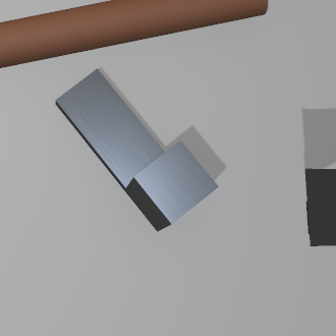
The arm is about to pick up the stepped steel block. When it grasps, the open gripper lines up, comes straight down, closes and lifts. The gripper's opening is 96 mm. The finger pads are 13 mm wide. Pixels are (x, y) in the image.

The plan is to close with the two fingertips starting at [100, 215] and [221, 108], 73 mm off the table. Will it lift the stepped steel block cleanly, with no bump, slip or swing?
No
